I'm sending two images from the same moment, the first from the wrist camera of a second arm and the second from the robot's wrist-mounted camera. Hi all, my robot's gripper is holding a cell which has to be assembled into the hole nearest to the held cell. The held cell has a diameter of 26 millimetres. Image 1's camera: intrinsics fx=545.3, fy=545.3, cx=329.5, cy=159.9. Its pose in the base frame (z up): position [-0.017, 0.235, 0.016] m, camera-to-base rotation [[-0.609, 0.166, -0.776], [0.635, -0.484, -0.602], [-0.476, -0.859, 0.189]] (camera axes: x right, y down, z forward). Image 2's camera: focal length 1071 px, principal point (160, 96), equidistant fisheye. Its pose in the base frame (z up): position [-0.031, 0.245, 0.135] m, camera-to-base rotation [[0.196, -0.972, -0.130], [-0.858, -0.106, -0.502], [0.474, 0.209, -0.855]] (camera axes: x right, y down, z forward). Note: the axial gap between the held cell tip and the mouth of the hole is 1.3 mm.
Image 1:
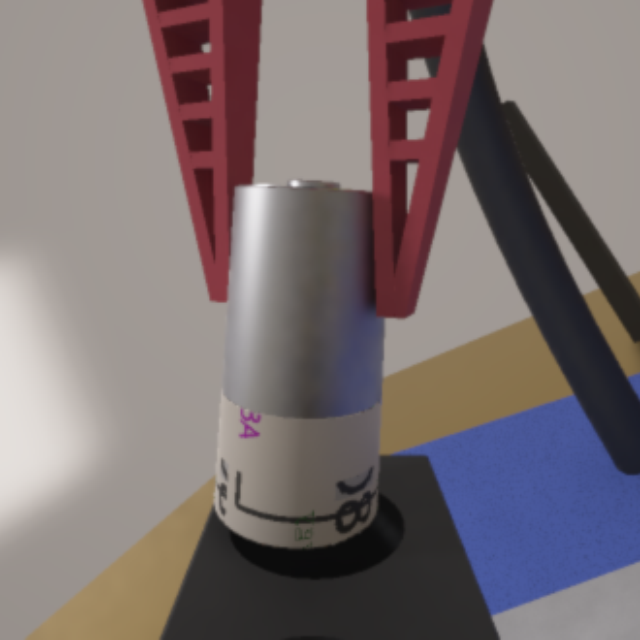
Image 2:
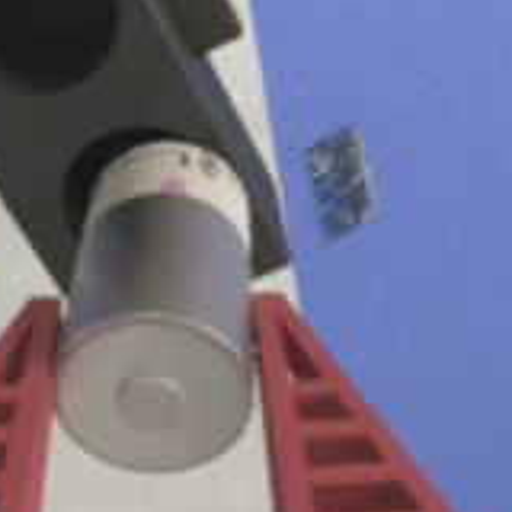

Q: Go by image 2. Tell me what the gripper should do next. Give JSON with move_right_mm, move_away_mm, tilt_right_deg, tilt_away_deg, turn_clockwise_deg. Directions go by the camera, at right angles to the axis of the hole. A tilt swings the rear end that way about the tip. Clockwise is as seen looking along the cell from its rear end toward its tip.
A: {"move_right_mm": -4.8, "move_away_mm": -1.6, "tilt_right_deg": 3, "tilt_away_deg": -1, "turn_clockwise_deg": 0}
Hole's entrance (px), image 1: (317, 520)
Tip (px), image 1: (296, 499)
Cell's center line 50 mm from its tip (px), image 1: (313, 189)
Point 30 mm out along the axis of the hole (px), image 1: (317, 322)
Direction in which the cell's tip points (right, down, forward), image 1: [-0.05, 1.00, -0.08]
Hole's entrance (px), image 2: (140, 200)
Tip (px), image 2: (169, 212)
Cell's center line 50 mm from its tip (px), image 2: (151, 400)
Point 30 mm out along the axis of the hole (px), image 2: (137, 296)
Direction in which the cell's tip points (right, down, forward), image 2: [0.05, -0.38, 0.92]
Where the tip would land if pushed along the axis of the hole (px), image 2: (169, 209)
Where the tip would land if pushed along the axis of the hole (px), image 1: (296, 508)
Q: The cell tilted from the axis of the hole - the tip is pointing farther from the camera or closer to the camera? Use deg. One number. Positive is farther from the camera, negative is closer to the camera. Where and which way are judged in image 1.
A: 1
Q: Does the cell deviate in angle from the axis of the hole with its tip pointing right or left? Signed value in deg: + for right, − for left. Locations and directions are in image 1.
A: -3
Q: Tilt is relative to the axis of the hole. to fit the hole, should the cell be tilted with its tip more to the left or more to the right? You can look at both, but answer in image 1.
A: right
